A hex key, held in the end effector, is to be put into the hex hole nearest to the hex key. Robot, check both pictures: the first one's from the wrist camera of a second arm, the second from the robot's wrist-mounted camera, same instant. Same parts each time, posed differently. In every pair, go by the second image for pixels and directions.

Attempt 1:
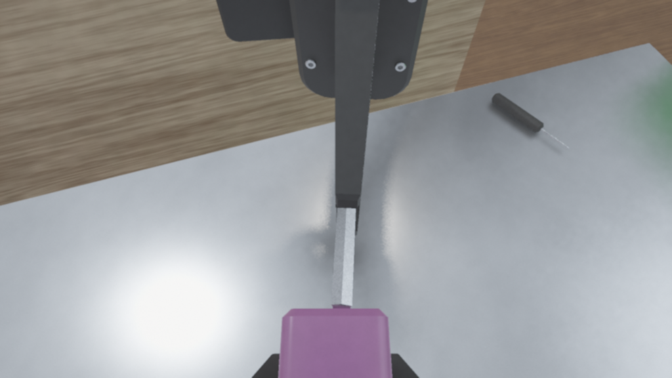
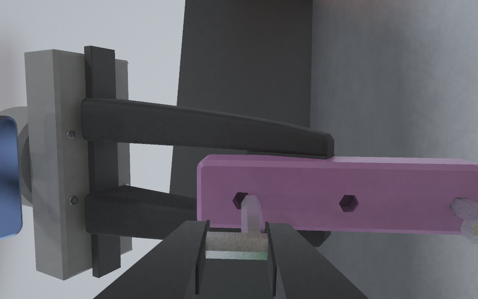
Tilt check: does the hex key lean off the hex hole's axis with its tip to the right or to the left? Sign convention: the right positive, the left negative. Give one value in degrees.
-3
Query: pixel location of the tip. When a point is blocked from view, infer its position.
(250, 202)
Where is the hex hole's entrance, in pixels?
(242, 200)
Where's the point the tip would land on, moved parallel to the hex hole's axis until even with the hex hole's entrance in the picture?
(250, 201)
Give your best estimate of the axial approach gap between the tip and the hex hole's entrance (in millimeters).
2.6

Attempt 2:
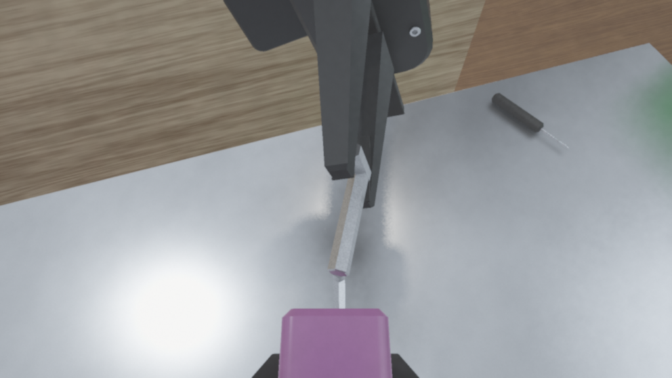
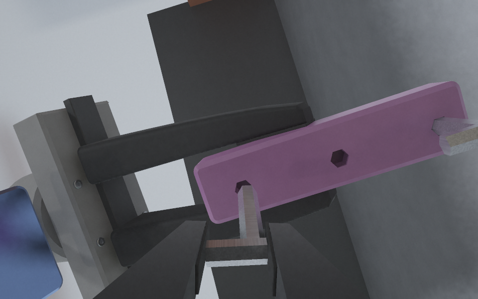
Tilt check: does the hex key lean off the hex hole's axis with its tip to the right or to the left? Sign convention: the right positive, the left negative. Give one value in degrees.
-5
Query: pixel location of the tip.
(247, 192)
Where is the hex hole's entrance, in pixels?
(243, 188)
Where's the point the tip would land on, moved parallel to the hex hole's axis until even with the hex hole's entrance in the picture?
(248, 184)
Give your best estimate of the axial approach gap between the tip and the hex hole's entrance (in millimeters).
12.0

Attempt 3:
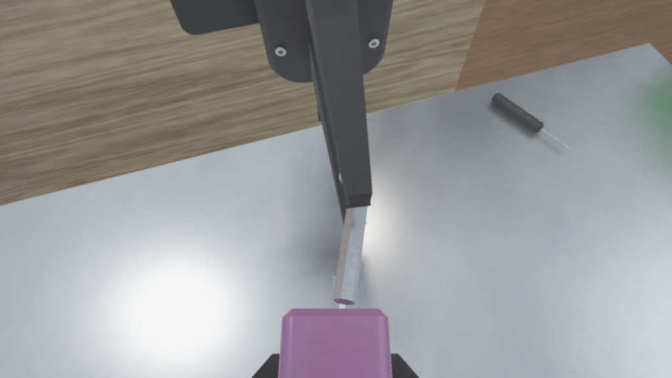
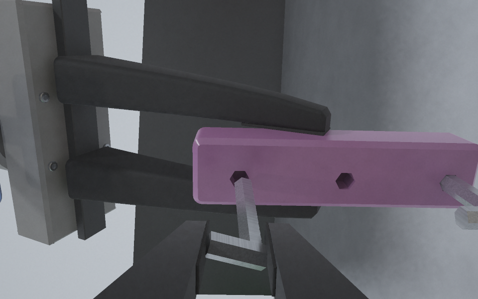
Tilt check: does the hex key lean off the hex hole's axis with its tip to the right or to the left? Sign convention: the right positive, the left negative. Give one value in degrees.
-1
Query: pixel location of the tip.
(243, 184)
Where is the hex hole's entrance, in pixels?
(239, 179)
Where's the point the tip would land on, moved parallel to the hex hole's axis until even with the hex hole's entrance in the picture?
(243, 180)
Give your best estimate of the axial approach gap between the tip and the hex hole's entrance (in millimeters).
3.7

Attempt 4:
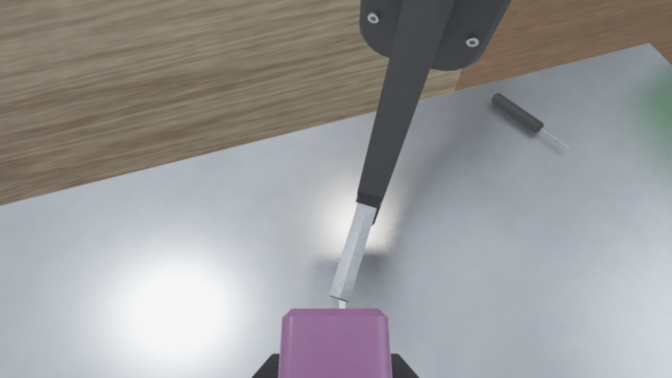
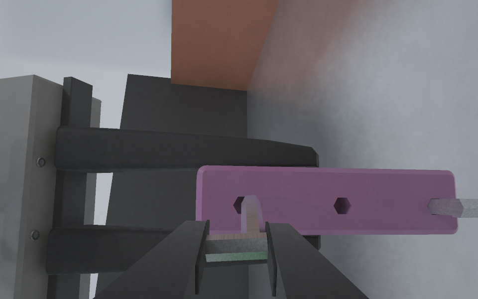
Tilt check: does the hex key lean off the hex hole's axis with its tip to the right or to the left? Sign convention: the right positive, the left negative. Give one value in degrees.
7
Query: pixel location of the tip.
(250, 202)
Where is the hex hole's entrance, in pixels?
(242, 205)
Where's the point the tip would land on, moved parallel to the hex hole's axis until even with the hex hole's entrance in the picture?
(248, 202)
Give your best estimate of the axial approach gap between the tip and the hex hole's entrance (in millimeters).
4.7
